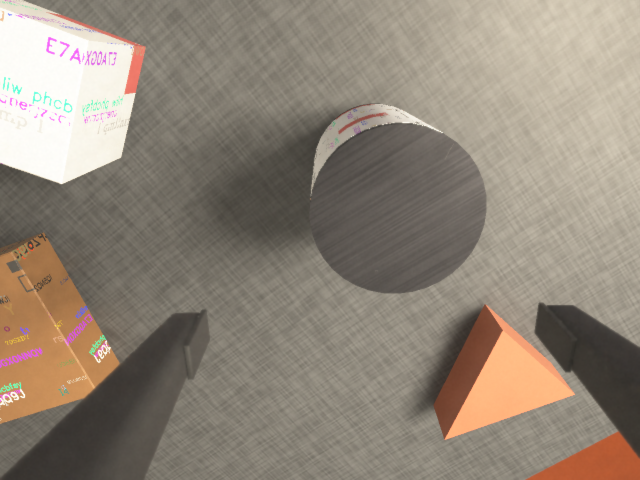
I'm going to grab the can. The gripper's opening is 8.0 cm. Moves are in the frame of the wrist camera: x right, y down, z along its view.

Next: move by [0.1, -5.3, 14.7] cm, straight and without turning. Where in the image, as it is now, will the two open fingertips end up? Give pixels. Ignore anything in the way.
[272, 181] and [417, 177]

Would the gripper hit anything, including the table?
Yes.
